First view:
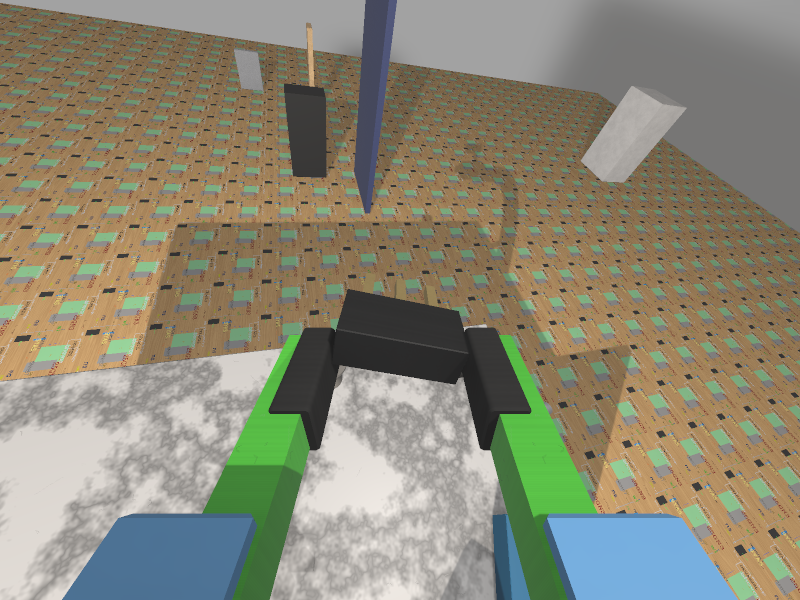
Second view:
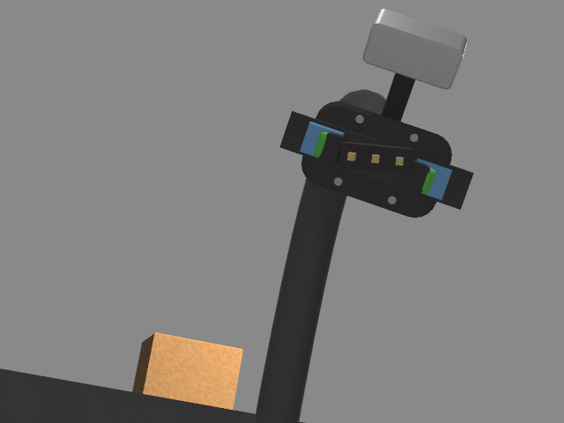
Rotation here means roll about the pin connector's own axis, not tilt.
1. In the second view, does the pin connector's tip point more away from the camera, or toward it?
toward
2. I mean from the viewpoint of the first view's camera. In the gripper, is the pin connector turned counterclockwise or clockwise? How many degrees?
13° clockwise
